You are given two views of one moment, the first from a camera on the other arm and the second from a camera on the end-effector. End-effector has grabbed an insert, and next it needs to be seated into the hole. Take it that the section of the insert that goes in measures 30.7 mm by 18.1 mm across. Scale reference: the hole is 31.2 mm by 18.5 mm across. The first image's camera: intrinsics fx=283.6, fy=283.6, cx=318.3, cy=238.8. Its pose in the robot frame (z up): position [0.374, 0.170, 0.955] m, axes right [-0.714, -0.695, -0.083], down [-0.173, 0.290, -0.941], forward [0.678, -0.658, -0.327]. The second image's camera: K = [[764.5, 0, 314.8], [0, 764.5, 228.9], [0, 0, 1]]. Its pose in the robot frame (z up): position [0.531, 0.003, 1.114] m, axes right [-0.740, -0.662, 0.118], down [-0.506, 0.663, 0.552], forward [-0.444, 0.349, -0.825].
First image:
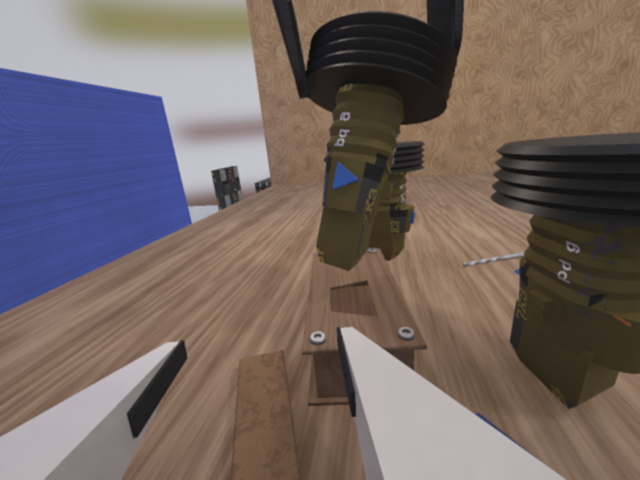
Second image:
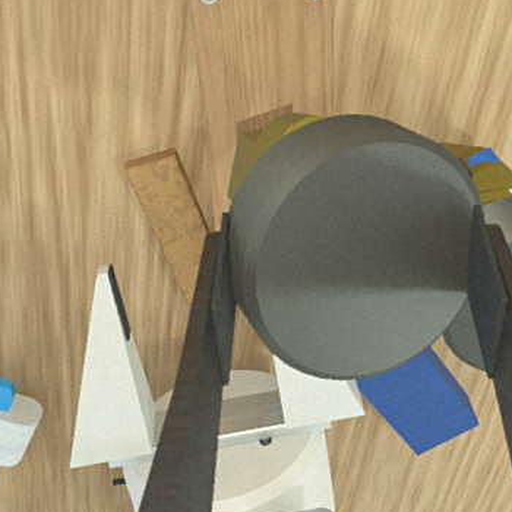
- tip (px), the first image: [339, 263]
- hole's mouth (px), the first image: [351, 297]
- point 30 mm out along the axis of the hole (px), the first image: [347, 233]
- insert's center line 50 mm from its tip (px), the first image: [362, 147]
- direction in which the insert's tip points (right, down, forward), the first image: [-0.19, 0.97, 0.13]
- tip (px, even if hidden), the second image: [254, 162]
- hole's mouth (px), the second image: [265, 148]
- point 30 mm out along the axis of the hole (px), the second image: [272, 194]
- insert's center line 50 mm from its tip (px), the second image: [313, 212]
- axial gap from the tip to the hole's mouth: 15.6 mm
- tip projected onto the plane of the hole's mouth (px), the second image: [252, 139]
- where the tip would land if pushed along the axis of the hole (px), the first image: [341, 294]
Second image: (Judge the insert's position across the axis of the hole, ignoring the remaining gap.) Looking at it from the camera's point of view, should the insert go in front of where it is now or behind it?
behind
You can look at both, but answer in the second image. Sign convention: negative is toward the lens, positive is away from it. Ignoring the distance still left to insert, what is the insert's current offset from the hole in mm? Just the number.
-3.6
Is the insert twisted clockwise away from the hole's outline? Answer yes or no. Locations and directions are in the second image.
Yes
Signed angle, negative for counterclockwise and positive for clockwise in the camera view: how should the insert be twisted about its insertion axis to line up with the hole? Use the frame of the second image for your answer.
-17°
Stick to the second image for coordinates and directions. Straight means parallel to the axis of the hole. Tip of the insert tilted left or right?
Left
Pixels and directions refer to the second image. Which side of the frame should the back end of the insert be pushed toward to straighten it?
Left
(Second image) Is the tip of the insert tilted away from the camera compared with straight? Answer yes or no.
yes
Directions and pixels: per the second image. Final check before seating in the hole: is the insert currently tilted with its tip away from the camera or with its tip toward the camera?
It is tilted with its tip 12° away from the camera.
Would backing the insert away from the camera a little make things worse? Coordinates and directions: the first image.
Yes
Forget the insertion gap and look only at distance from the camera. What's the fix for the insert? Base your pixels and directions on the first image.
Move it toward the camera.
